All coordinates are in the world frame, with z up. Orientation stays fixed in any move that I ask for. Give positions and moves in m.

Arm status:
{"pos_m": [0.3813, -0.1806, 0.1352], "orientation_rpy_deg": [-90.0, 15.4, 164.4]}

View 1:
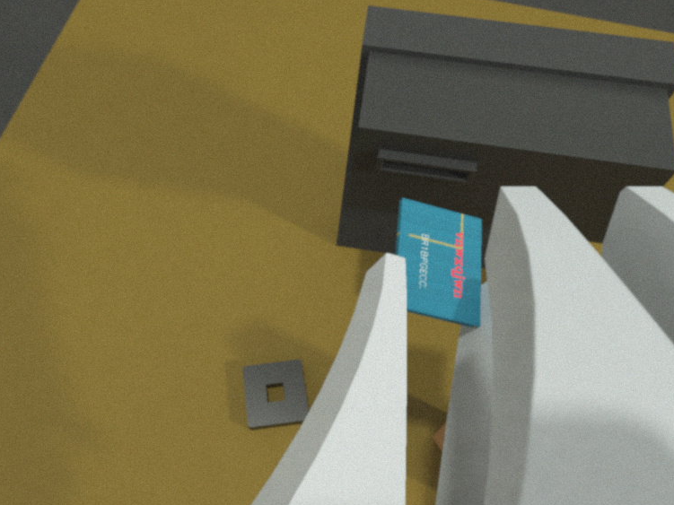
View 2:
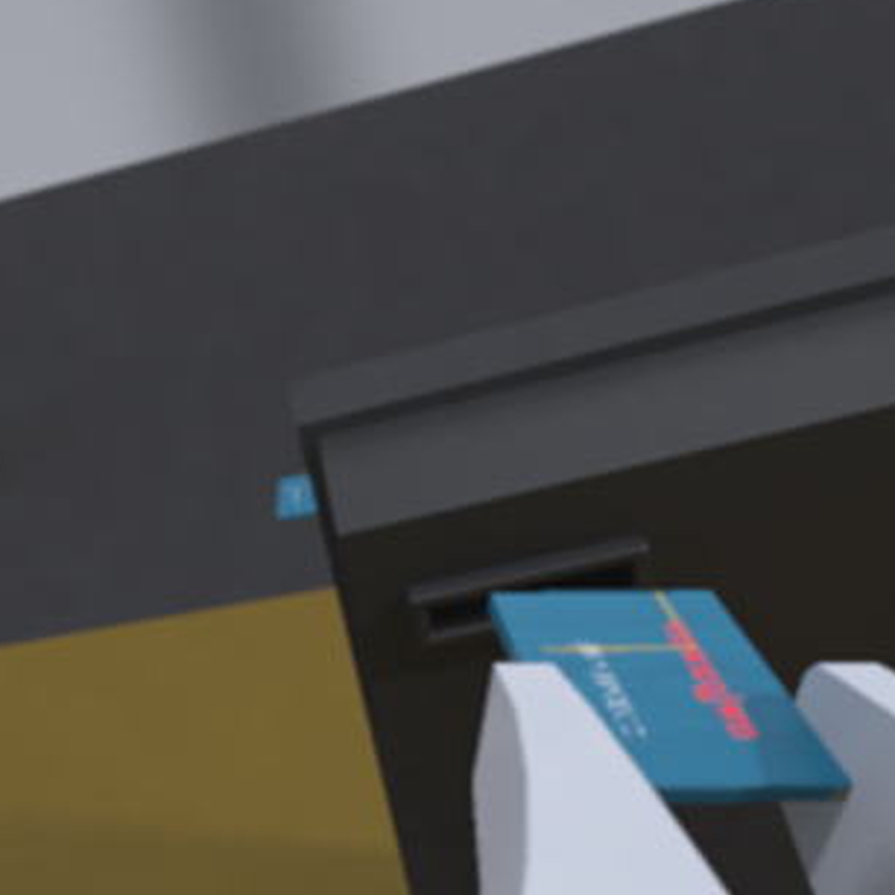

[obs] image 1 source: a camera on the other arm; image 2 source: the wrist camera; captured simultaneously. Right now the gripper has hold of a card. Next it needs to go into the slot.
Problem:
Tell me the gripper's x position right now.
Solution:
0.3813
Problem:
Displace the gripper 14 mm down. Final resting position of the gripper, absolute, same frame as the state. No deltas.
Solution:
[0.3813, -0.1806, 0.1212]
